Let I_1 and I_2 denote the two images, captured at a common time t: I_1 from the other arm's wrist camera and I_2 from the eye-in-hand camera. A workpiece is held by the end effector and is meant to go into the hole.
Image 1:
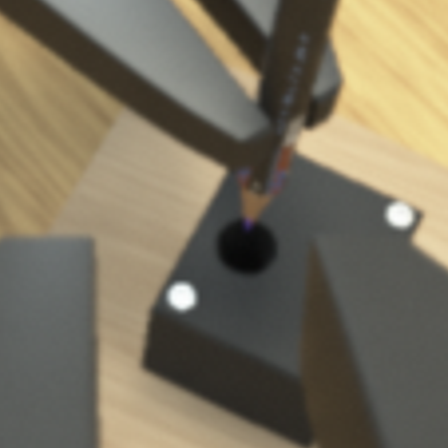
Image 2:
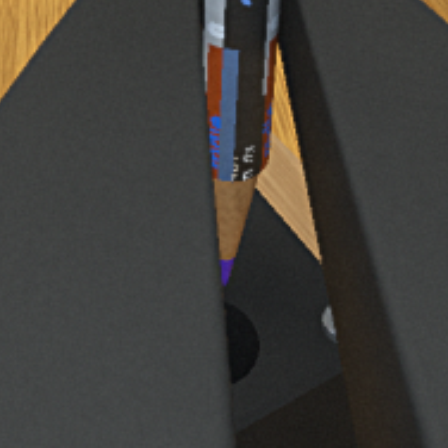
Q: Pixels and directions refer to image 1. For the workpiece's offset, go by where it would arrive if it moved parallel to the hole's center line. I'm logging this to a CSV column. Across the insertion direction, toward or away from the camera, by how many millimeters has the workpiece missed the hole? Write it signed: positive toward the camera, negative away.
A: 1.2

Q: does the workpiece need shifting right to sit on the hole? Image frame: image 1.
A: yes

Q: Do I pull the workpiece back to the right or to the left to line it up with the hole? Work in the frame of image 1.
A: right

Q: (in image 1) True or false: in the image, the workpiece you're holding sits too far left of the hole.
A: True
